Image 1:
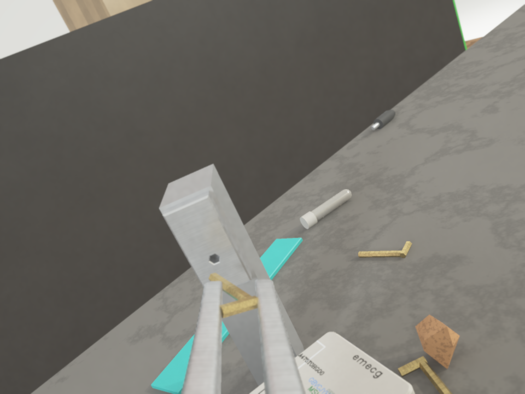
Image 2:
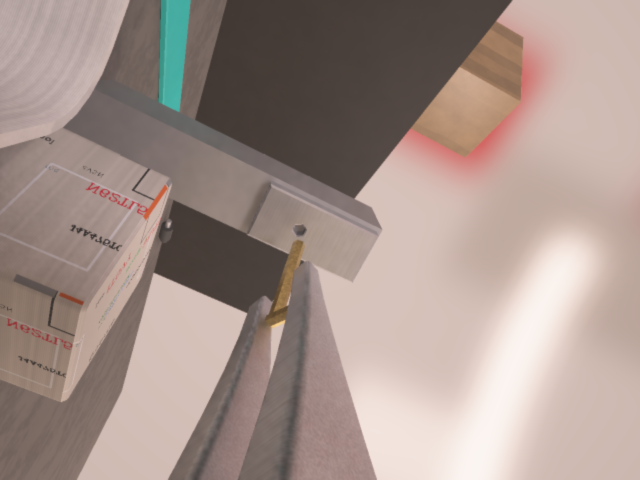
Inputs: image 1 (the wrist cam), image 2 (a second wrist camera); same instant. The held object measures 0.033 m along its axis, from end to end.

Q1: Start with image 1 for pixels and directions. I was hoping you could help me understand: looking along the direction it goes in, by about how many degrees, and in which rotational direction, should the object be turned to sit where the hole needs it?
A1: 22.6° counterclockwise
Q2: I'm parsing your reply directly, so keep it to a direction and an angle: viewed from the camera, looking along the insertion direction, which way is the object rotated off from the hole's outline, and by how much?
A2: clockwise 22.6°
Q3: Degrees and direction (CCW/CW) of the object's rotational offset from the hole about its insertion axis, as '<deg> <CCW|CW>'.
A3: 22.6 CW
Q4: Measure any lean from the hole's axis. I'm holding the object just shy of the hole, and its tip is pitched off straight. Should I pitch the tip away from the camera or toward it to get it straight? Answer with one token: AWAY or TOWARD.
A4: TOWARD
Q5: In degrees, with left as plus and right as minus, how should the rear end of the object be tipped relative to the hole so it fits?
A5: +24.6°
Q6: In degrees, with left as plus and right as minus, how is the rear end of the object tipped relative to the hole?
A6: -24.6°
